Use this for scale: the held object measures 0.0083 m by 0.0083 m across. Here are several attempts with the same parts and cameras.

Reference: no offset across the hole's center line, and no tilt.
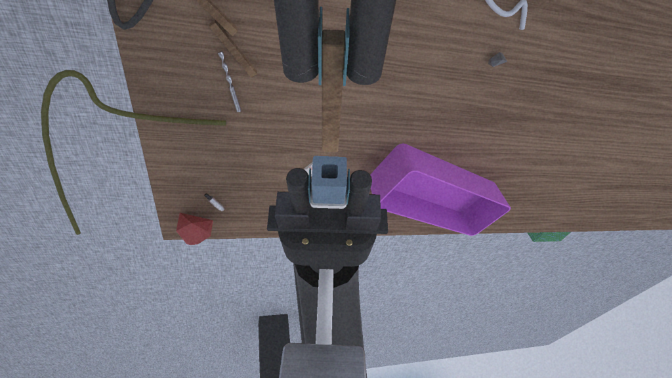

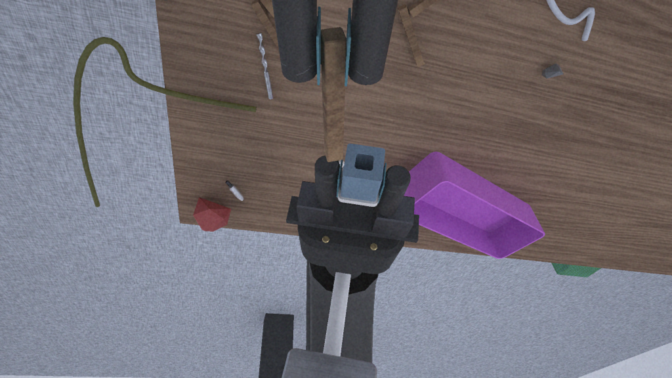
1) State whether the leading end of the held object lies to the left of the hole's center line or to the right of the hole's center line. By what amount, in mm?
16.2 mm left

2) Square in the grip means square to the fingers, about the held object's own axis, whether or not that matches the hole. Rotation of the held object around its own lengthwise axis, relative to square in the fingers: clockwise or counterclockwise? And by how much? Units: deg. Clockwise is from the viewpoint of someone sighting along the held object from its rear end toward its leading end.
14° counterclockwise

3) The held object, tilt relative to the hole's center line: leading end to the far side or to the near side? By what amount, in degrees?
6° to the near side
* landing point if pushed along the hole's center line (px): [333, 158]
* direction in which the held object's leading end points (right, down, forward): [0.00, 0.55, 0.84]

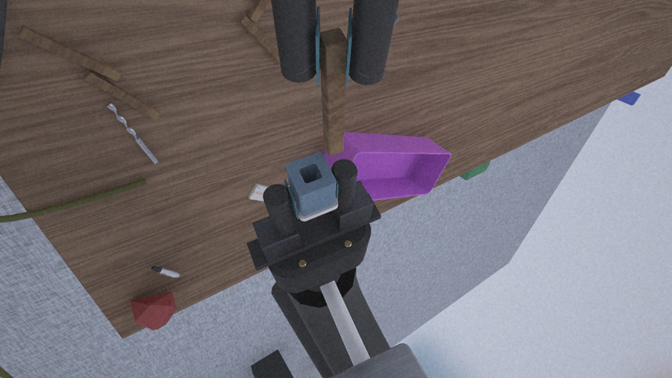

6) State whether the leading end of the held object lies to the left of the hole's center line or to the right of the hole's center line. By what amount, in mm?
12.3 mm right

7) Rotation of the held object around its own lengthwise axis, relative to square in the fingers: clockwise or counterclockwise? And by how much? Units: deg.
22° counterclockwise

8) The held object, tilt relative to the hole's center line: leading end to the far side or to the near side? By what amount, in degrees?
0°

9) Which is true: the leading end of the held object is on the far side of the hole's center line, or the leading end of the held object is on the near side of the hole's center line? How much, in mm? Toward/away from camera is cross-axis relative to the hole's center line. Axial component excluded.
13.6 mm to the far side
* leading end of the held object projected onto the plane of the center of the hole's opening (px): [333, 150]
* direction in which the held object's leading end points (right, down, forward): [0.00, 0.47, 0.88]

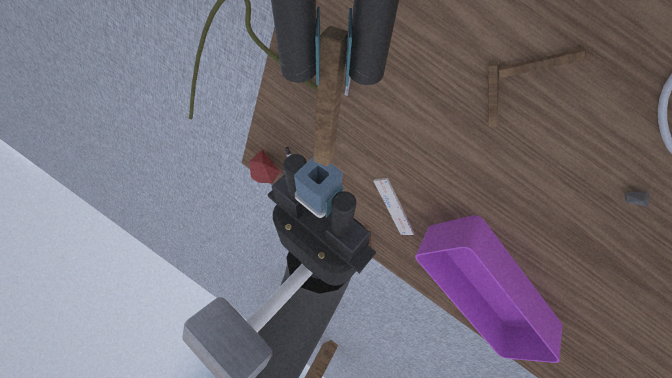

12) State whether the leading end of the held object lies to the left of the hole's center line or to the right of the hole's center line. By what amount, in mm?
3.0 mm right

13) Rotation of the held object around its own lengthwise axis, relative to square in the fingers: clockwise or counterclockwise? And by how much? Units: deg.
23° clockwise

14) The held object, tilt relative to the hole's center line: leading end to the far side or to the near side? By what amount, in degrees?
10° to the near side

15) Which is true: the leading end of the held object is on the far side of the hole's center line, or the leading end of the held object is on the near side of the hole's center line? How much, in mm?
3.1 mm to the near side
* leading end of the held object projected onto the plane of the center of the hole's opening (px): [323, 179]
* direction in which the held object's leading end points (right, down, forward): [-0.09, 0.59, 0.80]

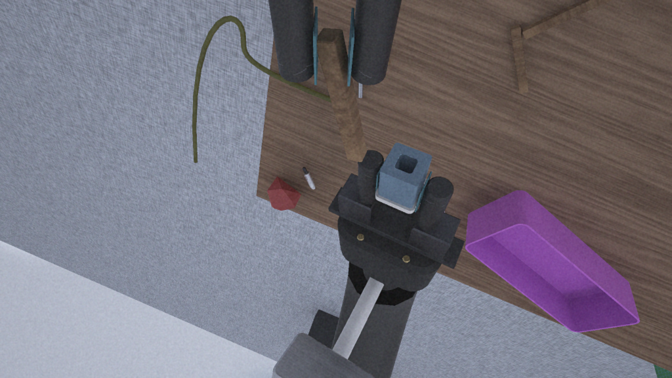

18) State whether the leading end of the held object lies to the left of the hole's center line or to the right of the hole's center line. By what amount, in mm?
25.1 mm left

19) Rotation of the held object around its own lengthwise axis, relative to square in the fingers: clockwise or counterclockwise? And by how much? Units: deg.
23° clockwise

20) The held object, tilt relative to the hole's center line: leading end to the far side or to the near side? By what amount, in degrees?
3° to the near side

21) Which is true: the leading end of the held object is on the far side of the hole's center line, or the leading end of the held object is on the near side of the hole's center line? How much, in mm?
1.6 mm to the far side
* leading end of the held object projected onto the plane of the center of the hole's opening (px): [357, 156]
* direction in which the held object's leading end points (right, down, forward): [0.20, 0.55, 0.81]

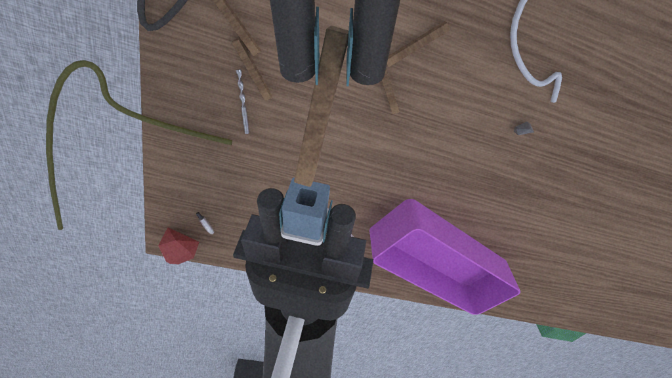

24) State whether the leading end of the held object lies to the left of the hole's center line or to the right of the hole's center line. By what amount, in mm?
1.6 mm left

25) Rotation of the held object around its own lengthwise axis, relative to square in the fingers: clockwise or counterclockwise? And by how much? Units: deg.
9° clockwise

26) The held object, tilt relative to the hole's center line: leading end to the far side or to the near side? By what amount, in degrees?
21° to the near side

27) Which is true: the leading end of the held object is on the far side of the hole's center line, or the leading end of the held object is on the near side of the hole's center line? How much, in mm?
0.4 mm to the far side
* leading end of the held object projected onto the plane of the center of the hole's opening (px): [303, 196]
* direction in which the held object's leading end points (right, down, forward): [-0.24, 0.80, 0.55]

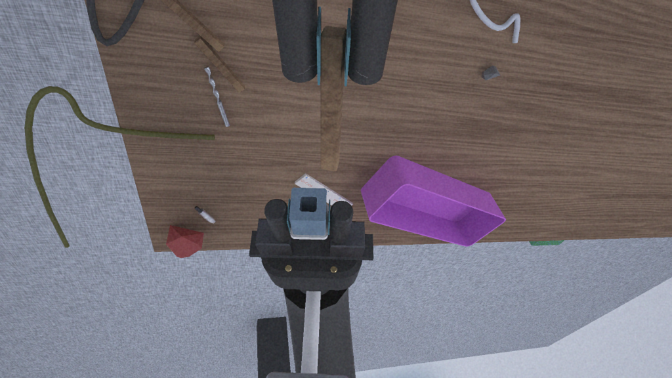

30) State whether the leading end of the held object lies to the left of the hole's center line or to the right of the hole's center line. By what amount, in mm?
12.1 mm right

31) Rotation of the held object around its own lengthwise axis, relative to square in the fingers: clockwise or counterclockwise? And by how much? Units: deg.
10° clockwise

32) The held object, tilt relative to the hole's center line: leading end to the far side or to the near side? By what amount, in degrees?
14° to the near side

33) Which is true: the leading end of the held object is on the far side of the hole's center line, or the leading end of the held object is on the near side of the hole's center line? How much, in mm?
7.2 mm to the far side
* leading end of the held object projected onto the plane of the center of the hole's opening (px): [329, 192]
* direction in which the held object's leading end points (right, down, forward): [-0.03, 0.65, 0.76]

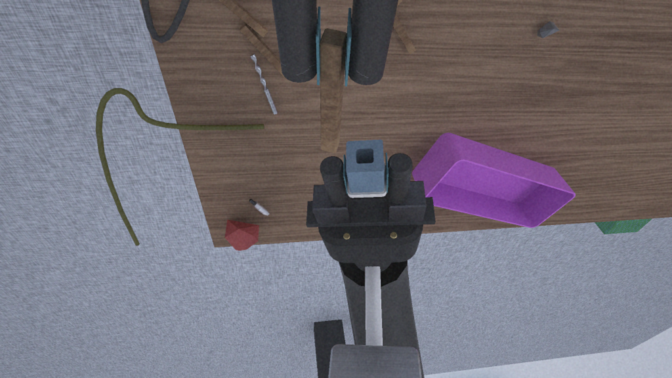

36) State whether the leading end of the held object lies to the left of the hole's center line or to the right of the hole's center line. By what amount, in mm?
17.4 mm left

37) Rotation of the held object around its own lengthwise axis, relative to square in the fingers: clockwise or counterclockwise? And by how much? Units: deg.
14° clockwise

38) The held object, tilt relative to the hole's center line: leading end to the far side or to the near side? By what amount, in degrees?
2° to the far side
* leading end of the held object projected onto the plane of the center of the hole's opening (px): [333, 158]
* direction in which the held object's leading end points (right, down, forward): [-0.03, 0.45, 0.89]
